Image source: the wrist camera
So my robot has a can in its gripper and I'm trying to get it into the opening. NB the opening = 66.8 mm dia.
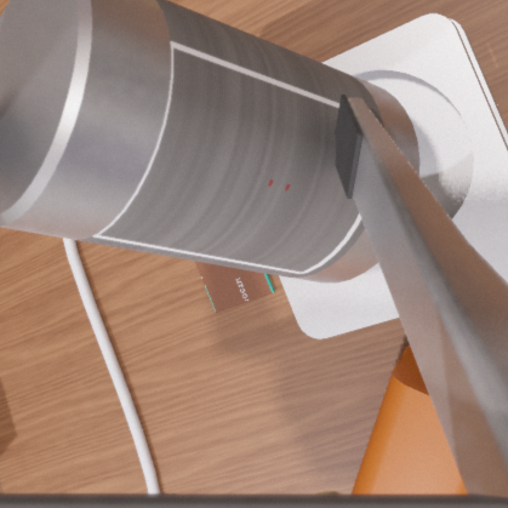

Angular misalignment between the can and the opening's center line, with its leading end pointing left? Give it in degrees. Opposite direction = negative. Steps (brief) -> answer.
Leading end at (339, 182)
50 mm back along its center line: (213, 145)
If it were straight, that would be at (286, 208)
The difference has a component of 85.4 px left
At about 3.54 px/mm, that's 85.4 / 3.54 = 24.1 mm
Its back end leans asin(24.1 / 50) = 29° that way, so its leading end points right
So: -29

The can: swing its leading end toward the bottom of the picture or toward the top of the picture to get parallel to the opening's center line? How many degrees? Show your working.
Leading end at (339, 182)
50 mm back along its center line: (213, 145)
If it were straight, that would be at (286, 208)
The difference has a component of 53.0 px toward the top of the picture
At about 3.77 px/mm, that's 53.0 / 3.77 = 14.1 mm
Its back end leans asin(14.1 / 50) = 16° that way, so its leading end points toward the bottom of the picture
So: Up, 16°

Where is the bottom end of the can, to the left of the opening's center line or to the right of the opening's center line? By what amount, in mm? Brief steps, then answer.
Leading end at (339, 182), opening at (378, 160)
Gap along the axis ≈ 51.9 mm
Pushed straight in, it lands at (378, 163)
Its miss has a component of 0.8 px left
Scale that way ≈ 2.7 px/mm
Offset = 0.8 / 2.7 = 0.3 mm
So: Left, 0.3 mm

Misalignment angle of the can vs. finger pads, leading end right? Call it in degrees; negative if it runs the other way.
56

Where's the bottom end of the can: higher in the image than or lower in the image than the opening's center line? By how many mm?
Lower, 1.1 mm

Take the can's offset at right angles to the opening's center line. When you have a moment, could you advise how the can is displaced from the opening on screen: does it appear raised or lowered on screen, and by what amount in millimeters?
Lowered, 1.1 mm
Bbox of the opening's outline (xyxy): [293, 69, 473, 248]
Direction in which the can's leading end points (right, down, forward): [0.79, 0.21, 0.57]
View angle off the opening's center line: 14°
